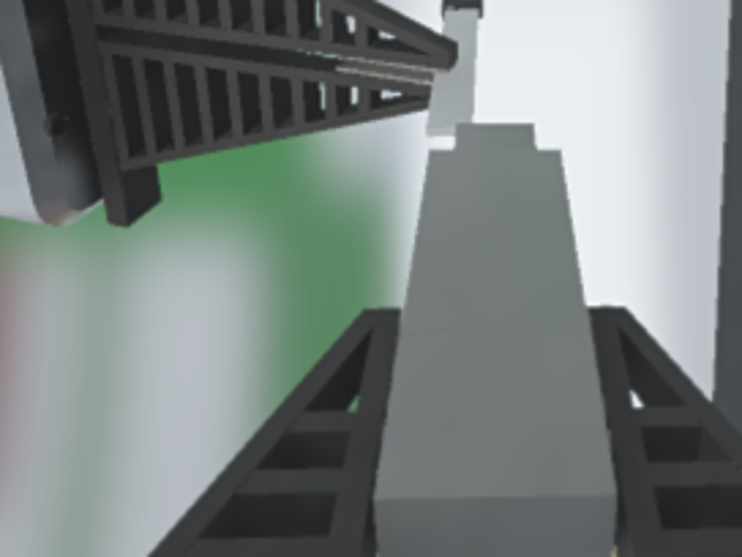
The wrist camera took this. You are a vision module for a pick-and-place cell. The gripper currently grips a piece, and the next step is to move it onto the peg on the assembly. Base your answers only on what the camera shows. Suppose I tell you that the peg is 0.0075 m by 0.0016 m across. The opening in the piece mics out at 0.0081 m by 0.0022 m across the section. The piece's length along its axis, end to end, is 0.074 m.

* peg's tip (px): [449, 131]
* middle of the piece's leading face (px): [495, 139]
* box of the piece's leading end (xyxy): [455, 121, 534, 157]
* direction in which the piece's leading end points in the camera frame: [-0.04, -0.42, 0.91]
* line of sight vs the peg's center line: 24°
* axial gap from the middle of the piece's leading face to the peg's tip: 10.6 mm
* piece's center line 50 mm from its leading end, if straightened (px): [496, 352]
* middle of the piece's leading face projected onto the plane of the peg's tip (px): [495, 111]
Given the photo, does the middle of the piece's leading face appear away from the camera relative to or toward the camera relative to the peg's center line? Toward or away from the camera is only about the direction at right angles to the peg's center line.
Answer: toward
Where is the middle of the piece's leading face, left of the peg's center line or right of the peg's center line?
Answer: right
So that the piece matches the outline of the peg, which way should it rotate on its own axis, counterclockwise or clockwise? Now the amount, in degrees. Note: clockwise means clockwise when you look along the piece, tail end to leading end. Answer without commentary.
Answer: counterclockwise, 4°
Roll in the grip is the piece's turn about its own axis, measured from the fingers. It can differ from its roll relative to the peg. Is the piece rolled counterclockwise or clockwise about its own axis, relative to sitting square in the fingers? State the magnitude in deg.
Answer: 0°
